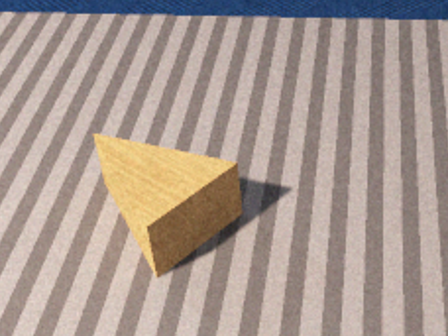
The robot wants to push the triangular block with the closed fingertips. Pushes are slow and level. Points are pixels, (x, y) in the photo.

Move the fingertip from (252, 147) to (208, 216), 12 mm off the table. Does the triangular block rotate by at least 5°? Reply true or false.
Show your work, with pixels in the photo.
In the photo, it goes mostly down.
The center of mass is at (162, 198). Projected to the push's height, it's at (164, 208).
The push's line passes right of the center of mass.
Pushing down, right of the center of mass, turns it clockwise.
Answer: true
